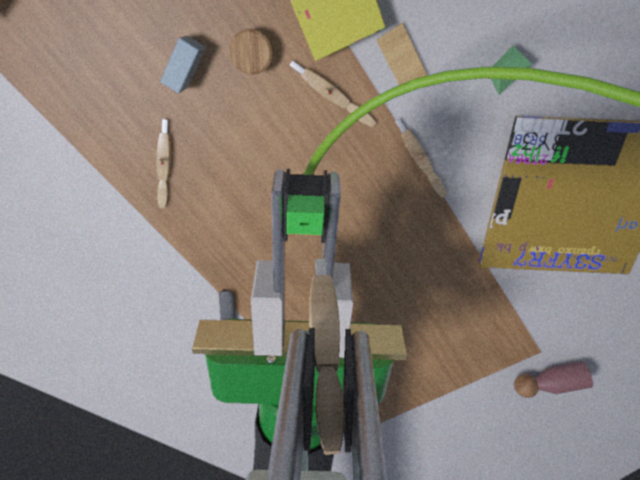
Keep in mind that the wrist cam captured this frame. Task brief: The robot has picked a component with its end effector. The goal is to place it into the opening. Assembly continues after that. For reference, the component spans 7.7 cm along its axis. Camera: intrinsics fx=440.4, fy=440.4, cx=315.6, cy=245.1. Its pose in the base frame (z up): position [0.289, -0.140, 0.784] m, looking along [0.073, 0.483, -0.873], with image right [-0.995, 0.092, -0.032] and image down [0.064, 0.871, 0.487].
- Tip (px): (320, 260)
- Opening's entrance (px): (305, 224)
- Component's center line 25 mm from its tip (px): (323, 306)
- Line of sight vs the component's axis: 41.8°
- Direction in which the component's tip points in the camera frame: [-0.03, -0.64, 0.77]
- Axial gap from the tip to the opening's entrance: 2.33 cm
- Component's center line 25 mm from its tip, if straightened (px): (320, 311)
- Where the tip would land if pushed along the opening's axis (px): (320, 221)
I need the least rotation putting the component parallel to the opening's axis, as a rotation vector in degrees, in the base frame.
[-6, 3, -1]
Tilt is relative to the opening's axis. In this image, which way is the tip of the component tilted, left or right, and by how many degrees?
Left, 2.1 degrees
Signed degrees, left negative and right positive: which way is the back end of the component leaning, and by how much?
+2.1°
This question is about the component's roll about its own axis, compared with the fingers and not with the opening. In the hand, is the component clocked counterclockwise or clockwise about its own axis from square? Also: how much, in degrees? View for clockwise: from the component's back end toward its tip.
Hard to tell from this view: probably between 5.0° clockwise and 28.0° counterclockwise. A closer look or another angle would help.
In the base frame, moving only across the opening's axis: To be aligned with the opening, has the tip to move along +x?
Yes
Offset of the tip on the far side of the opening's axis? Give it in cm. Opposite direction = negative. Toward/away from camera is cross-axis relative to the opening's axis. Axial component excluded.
-0.22
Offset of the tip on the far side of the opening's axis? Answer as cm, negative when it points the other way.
-0.22
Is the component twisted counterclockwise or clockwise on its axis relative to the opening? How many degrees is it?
Unclear from this view: probably between 23.0° clockwise and 10.0° counterclockwise. A closer look or another angle would help.
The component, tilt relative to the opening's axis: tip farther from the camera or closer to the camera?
Farther
